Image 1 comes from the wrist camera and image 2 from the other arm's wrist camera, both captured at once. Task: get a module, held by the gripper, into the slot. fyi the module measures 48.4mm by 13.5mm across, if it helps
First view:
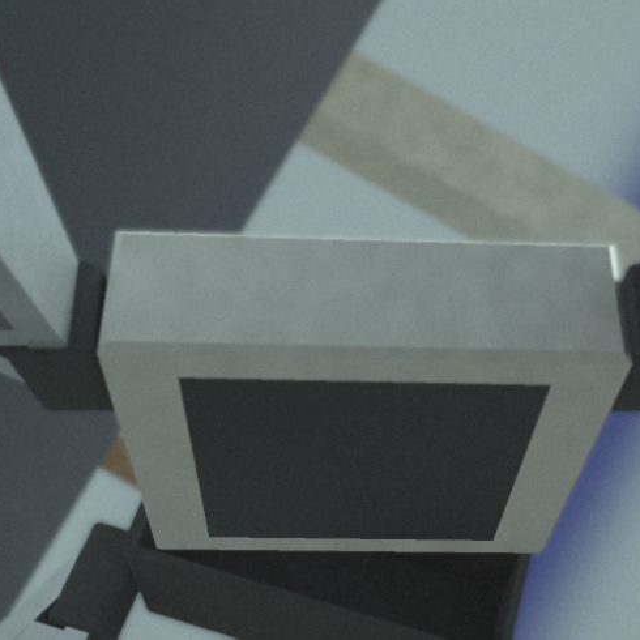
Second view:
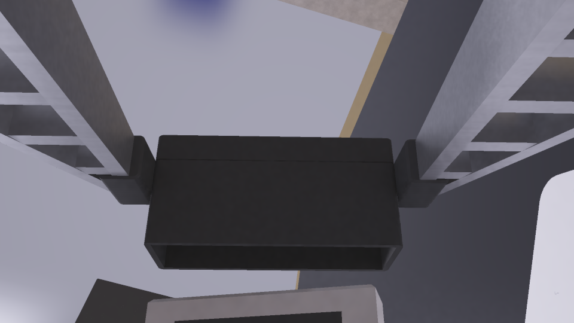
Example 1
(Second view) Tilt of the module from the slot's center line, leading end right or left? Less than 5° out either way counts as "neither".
neither
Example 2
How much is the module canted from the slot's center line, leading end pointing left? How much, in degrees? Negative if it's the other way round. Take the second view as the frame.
0.0
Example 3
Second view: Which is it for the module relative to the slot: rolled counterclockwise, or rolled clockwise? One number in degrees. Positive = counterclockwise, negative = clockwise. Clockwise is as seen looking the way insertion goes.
16.5
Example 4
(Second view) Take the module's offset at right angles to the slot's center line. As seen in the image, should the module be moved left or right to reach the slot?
Right
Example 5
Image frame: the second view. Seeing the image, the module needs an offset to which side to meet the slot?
The right
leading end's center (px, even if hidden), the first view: (351, 503)
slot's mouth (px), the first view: (329, 544)
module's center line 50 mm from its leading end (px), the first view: (368, 292)
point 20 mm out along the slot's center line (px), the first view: (332, 484)
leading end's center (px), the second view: (265, 299)
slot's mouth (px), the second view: (274, 258)
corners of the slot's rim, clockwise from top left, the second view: (150, 245), (396, 247), (382, 269), (164, 267)
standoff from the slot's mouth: 8 mm
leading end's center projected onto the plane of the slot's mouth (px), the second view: (266, 262)
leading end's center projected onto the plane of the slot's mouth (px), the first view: (349, 526)
